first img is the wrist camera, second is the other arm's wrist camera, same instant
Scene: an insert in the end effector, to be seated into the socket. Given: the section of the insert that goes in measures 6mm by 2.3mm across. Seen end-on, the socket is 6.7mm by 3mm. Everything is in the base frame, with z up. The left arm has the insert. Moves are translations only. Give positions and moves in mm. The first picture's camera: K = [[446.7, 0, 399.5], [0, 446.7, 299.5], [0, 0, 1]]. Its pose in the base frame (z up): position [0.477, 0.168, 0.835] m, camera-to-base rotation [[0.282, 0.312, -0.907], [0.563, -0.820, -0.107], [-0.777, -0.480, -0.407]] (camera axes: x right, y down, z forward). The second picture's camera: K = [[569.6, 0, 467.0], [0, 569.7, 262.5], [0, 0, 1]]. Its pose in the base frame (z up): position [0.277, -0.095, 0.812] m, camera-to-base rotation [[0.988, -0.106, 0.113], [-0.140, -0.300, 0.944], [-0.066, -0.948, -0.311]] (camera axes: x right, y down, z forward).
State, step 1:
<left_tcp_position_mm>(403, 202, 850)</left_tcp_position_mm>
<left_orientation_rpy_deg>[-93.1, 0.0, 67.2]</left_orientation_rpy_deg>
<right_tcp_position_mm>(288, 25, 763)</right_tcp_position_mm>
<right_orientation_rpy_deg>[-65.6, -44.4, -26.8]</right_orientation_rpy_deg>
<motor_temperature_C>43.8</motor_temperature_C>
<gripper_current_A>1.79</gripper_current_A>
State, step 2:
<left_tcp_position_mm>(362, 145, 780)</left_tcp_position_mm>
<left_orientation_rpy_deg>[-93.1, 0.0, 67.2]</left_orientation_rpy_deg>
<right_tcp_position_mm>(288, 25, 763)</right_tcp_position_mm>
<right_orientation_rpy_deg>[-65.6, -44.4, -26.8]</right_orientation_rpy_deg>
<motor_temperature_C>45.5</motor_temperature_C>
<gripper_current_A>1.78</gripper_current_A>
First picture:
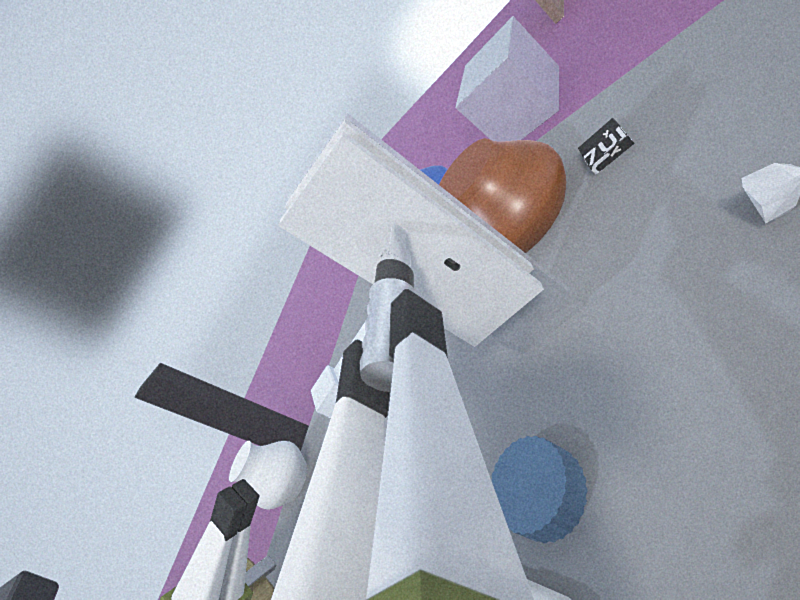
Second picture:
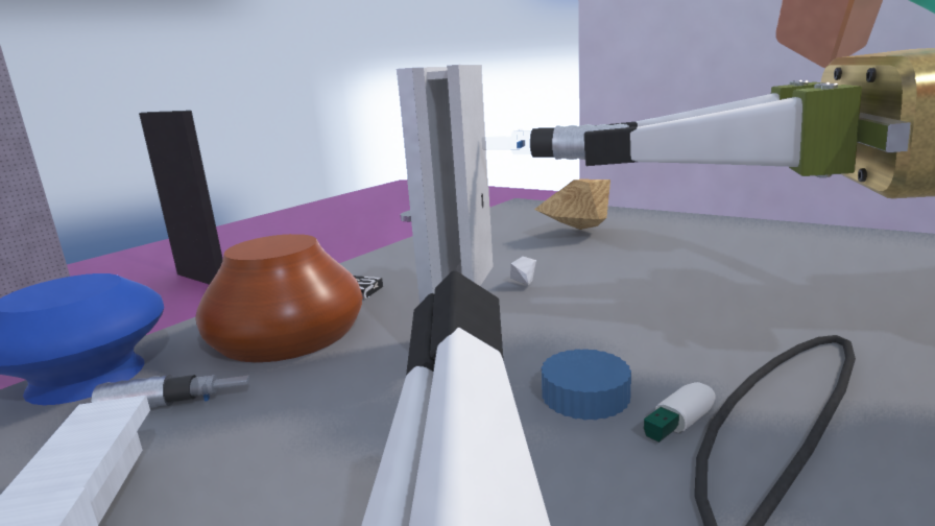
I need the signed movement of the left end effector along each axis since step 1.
(-41, -57, -70)

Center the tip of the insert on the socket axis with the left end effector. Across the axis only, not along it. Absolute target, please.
(362, 145, 753)
